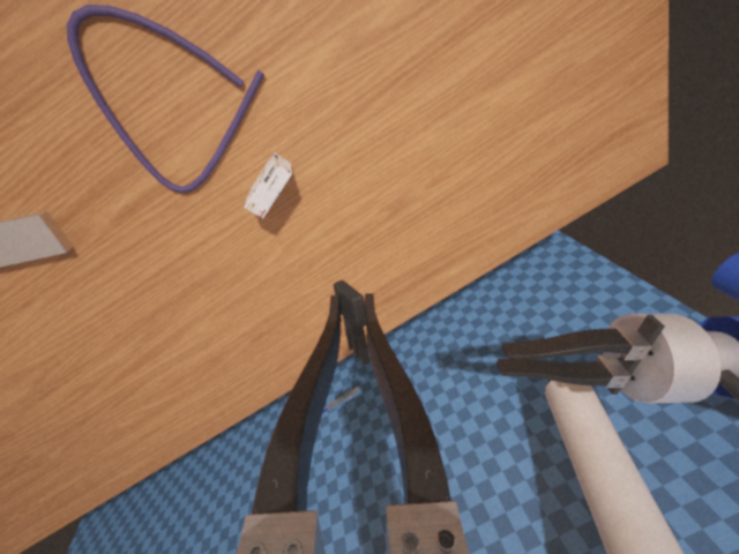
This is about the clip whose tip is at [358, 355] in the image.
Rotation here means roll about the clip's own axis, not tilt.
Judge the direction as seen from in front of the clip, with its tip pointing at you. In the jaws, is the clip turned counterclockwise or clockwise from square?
clockwise
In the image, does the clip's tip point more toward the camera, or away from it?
away
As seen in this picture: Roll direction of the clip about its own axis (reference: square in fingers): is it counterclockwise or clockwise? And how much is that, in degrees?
counterclockwise, 29°
